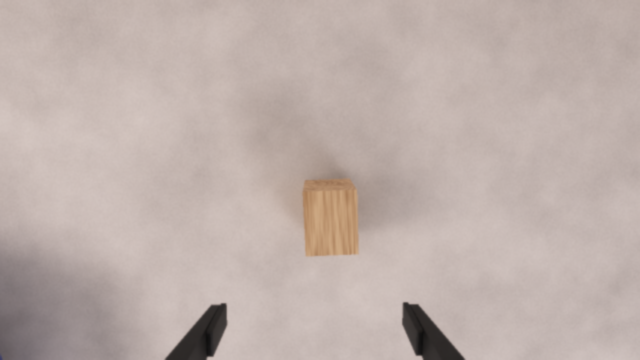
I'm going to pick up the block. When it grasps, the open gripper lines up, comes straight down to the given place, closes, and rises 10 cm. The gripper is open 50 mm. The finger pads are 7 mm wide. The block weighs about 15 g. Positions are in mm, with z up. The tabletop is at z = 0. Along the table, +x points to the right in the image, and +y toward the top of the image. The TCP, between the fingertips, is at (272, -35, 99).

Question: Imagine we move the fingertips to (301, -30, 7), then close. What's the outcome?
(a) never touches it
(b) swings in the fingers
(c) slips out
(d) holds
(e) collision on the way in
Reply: e

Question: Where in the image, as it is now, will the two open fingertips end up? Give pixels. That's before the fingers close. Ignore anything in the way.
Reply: (322, 219) and (418, 218)
